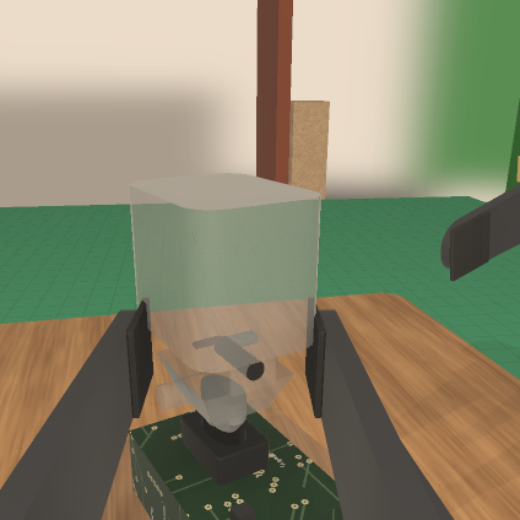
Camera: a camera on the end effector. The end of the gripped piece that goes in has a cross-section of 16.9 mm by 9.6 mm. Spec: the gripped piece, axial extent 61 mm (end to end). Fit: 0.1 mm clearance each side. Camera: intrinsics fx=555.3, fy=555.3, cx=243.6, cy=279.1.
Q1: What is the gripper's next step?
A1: It's lined up and straight, so slide it straight in.

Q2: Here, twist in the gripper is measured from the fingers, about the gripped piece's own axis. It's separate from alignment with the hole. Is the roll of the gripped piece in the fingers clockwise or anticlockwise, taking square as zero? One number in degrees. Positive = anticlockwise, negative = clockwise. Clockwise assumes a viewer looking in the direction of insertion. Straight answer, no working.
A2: 30.9

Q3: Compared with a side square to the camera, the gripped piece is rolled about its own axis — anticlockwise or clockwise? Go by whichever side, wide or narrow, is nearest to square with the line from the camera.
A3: Anticlockwise
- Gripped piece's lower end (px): [223, 421]
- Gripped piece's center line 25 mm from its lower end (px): [222, 334]
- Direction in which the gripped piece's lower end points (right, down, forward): [0.00, 0.94, 0.33]
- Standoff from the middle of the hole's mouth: 1.8 mm
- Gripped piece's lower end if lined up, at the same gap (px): [223, 421]
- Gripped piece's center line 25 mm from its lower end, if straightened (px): [222, 334]
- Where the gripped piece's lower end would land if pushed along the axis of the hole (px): [223, 427]
